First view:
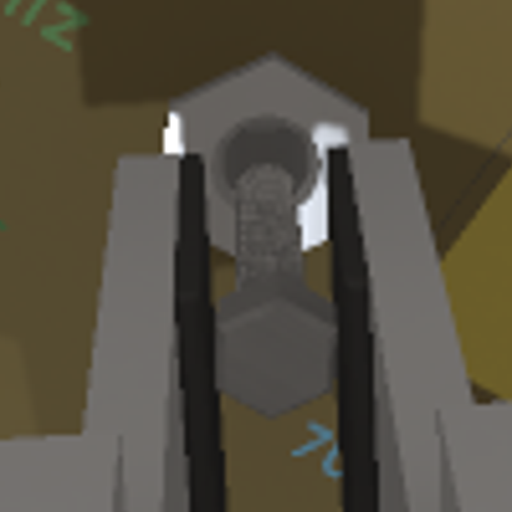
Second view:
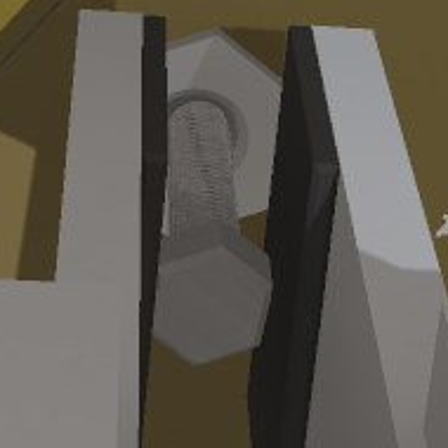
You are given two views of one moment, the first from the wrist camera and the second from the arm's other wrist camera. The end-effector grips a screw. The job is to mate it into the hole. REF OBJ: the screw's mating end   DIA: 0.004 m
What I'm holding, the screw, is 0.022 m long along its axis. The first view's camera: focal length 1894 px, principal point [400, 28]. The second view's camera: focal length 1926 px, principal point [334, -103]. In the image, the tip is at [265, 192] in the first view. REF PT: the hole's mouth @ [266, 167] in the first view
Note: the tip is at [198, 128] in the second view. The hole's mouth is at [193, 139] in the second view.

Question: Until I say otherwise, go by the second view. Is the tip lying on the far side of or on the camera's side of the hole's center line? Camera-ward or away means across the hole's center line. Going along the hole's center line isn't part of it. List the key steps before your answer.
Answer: The second view: tip at [198, 128], hole at [193, 139]
The first view: tip at [265, 192], hole at [266, 167]
Let g be the gap along the axis, d the offset away from the second view's camera, and s the offset to the right in the second view
s ≈ 0.3 mm
In the second view it looks -0.6 mm out along the axis: 0.44 g + 0.9 d = -0.6
In the first view it looks 1.6 mm out along the axis: 0.39 g - 0.91 d + 0.12 s = 1.6
Solving: g = 1.1 mm, d = -1.2 mm
=> camera's side

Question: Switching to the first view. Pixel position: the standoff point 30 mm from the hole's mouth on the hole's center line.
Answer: [281, 414]

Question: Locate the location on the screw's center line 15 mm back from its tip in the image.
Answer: [272, 304]

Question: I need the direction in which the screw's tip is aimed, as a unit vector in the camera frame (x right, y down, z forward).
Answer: [-0.09, -0.33, 0.94]

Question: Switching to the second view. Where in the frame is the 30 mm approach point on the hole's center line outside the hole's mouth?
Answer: [207, 413]

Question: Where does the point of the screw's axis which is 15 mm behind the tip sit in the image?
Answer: [204, 248]

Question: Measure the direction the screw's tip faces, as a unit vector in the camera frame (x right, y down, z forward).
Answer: [-0.09, -0.32, 0.94]

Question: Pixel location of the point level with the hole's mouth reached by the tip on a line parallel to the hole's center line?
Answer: [197, 121]

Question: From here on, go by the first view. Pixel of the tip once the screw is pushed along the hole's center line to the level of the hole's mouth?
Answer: [265, 185]

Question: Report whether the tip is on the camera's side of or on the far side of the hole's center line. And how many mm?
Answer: 1.3 mm to the far side
